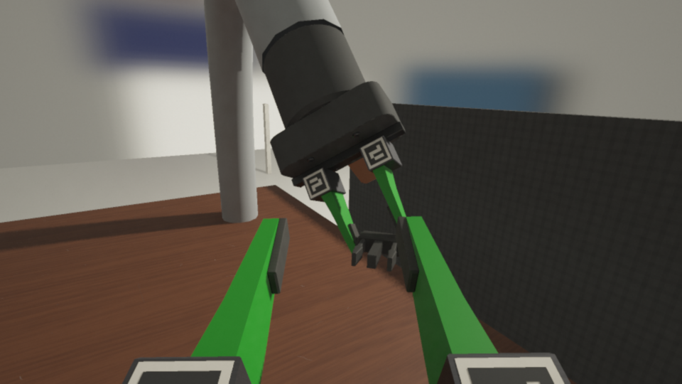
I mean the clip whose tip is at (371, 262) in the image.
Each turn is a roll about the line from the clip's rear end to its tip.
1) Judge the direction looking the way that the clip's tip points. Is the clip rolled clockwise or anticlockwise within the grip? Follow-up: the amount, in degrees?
Anticlockwise, 30.1°
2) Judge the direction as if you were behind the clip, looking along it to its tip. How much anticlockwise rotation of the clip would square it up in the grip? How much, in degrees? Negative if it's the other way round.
-30.1
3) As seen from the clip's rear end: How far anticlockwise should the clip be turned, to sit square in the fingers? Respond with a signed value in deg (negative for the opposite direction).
-30.1
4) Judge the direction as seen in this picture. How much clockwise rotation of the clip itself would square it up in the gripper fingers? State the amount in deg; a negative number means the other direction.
-30.1
